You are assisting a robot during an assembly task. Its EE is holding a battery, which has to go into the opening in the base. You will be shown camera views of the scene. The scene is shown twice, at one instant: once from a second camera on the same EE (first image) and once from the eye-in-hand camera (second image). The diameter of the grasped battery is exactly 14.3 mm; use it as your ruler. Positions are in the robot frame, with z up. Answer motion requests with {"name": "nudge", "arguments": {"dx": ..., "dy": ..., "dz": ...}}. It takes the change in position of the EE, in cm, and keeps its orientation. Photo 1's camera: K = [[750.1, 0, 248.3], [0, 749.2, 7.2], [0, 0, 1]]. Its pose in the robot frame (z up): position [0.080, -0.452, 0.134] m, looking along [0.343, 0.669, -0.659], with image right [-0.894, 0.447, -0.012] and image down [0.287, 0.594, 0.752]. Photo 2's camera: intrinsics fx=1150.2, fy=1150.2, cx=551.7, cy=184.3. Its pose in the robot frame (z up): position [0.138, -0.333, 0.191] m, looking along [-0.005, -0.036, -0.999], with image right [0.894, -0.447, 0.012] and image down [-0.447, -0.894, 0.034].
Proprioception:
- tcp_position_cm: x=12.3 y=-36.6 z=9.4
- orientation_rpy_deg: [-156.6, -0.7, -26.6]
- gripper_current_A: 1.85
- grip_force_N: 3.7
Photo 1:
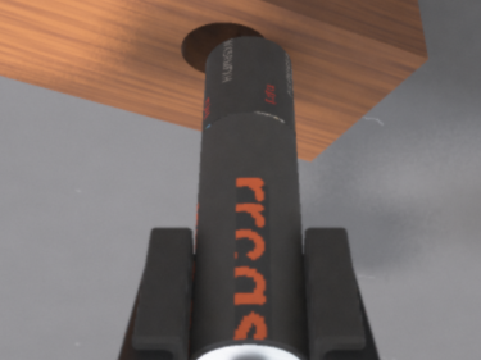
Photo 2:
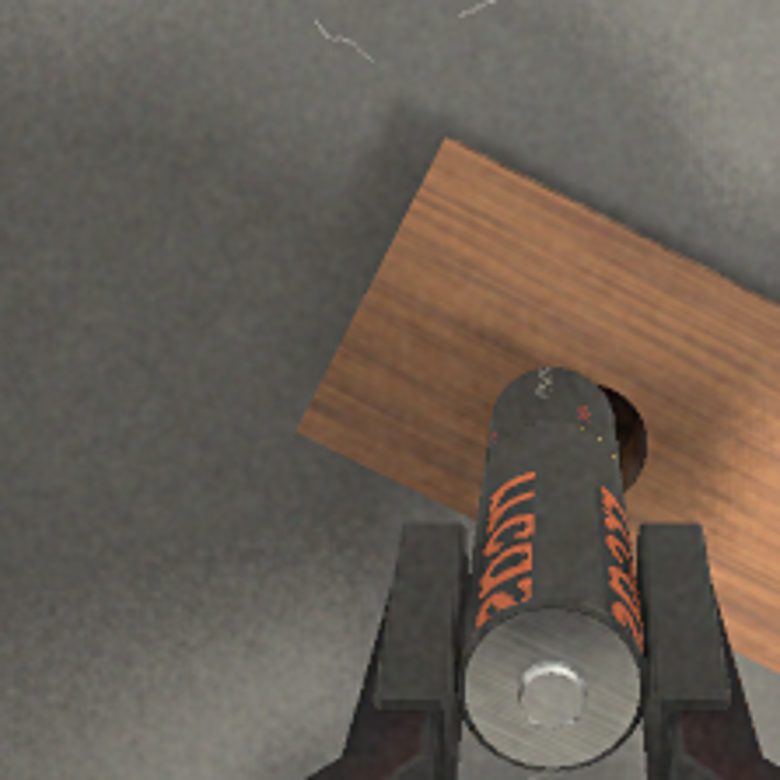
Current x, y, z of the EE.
x=12.3 y=-36.6 z=9.4
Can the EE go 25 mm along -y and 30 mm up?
{"name": "nudge", "arguments": {"dx": 0.0, "dy": -2.5, "dz": 3.0}}
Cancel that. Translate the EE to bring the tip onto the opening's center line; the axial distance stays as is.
{"name": "nudge", "arguments": {"dx": 0.2, "dy": -0.4, "dz": 0.0}}
